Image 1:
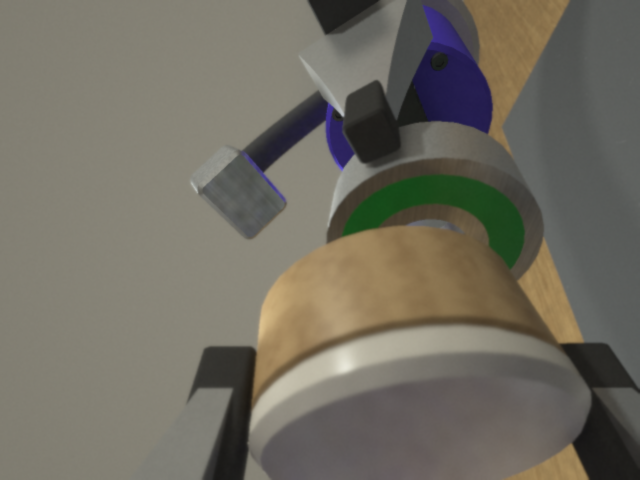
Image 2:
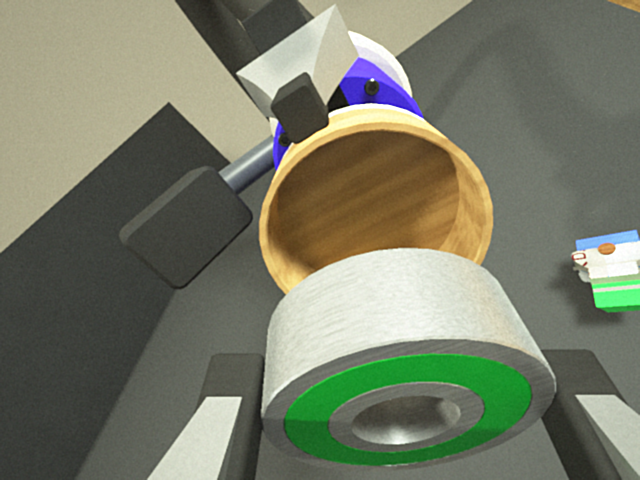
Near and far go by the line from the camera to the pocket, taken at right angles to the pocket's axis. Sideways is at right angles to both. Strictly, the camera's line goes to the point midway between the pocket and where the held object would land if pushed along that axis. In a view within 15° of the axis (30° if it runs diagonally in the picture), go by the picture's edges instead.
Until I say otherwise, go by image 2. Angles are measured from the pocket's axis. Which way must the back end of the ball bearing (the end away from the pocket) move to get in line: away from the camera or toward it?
Toward it
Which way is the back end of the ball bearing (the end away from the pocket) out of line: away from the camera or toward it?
Away from the camera
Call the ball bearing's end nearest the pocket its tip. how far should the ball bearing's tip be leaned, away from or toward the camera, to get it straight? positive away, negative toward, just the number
+11°
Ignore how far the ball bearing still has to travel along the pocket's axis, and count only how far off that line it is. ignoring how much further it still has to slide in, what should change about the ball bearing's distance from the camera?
make it closer
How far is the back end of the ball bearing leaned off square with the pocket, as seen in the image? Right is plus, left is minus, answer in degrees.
2°
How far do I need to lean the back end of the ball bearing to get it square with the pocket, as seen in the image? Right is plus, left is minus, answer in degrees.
-2°
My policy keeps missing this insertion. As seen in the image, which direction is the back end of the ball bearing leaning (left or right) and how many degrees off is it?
Right, 2 degrees
